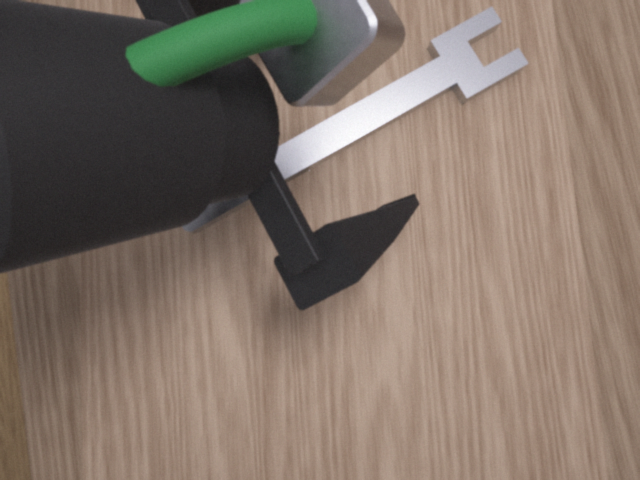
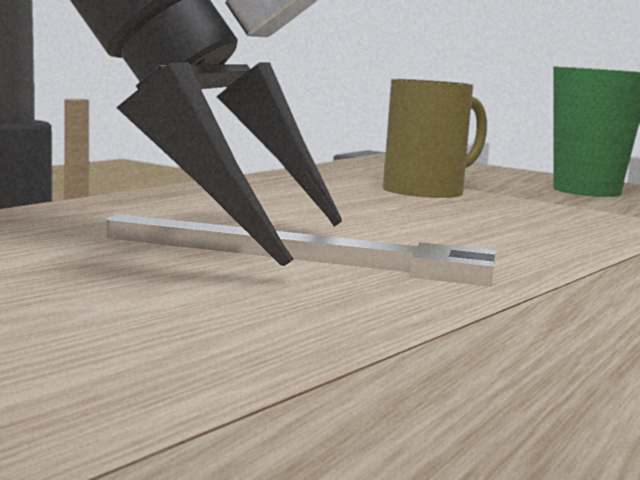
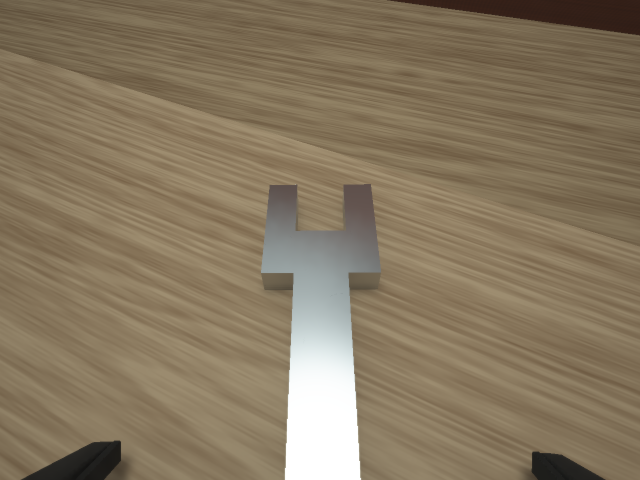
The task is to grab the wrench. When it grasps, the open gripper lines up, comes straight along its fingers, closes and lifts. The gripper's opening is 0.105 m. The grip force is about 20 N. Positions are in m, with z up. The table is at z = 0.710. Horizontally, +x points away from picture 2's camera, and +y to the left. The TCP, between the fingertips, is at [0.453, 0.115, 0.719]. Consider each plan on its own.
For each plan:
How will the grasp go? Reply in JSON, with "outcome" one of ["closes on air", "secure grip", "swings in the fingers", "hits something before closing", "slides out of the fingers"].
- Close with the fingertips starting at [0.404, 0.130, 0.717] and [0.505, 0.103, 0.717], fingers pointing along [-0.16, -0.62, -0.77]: {"outcome": "secure grip"}
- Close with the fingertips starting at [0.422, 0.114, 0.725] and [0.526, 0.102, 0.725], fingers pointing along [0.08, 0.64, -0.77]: {"outcome": "closes on air"}
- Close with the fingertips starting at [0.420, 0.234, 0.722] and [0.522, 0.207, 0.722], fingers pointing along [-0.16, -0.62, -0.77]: {"outcome": "slides out of the fingers"}
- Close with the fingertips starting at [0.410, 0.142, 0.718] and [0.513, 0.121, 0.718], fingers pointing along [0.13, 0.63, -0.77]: {"outcome": "secure grip"}
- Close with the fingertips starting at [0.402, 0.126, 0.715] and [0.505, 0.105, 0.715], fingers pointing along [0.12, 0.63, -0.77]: {"outcome": "secure grip"}
